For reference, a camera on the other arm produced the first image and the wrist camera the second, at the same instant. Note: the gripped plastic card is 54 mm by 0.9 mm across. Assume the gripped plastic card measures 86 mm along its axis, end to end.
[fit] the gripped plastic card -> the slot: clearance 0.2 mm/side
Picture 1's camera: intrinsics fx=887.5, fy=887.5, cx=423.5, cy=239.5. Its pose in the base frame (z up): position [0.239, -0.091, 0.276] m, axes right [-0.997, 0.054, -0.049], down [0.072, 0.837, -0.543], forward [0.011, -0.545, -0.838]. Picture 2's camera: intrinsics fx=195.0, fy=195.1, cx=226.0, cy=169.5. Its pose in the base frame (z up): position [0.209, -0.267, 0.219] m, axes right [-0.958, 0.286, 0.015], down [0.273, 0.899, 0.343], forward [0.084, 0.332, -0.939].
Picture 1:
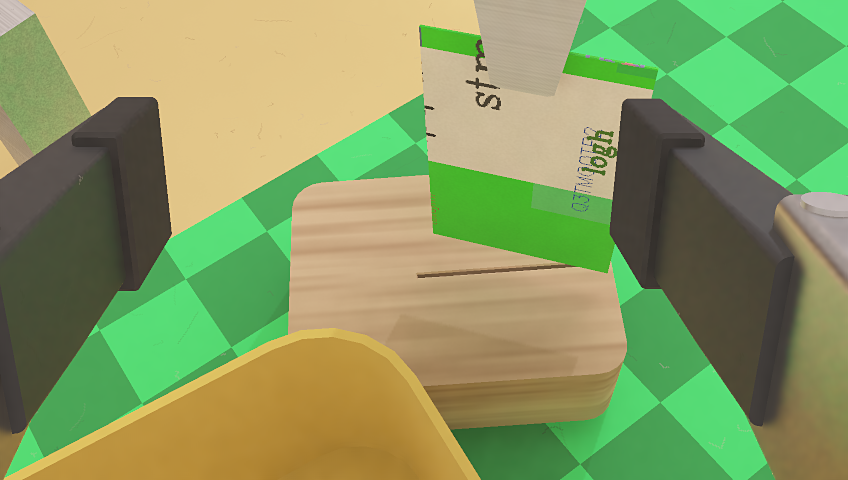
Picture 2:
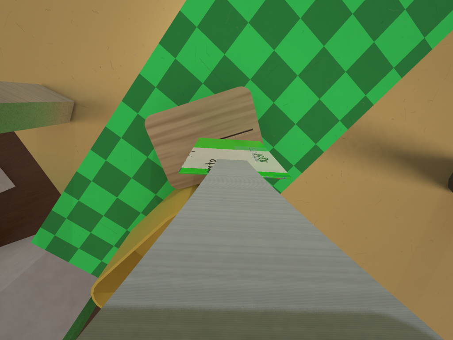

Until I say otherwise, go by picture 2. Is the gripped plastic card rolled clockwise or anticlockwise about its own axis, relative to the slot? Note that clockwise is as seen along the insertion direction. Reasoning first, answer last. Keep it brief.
Across its tip, its midline runs from (200, 138) to (258, 141)
Matched to the slot, that would run from (202, 148) to (257, 131)
So it's rolled about 20° clockwise
=> clockwise

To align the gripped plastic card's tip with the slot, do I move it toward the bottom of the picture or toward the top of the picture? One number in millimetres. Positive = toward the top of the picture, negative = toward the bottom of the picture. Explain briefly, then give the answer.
Tip at (229, 139), slot at (224, 137)
Gap along the axis ≈ 11.0 mm
Pushed straight in, it lands at (229, 137)
Its miss has a component of 0.4 px toward the top of the picture
Scale that way ≈ 1.06 px/mm
Offset = 0.4 / 1.06 = 0.4 mm
=> -0.4

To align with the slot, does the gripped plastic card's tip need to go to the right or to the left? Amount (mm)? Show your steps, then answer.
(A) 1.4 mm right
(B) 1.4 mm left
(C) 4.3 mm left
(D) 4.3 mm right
Tip at (229, 139), slot at (224, 137)
Gap along the axis ≈ 11.0 mm
Pushed straight in, it lands at (229, 137)
Its miss has a component of 4.6 px to the right
Scale that way ≈ 1.06 px/mm
Offset = 4.6 / 1.06 = 4.3 mm
=> C
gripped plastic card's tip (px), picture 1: (518, 252)
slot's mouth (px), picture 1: (503, 269)
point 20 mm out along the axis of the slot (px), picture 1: (505, 234)
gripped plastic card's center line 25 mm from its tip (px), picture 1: (522, 204)
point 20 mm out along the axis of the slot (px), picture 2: (224, 142)
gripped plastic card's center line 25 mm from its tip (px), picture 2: (230, 146)
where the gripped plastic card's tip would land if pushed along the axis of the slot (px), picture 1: (517, 271)
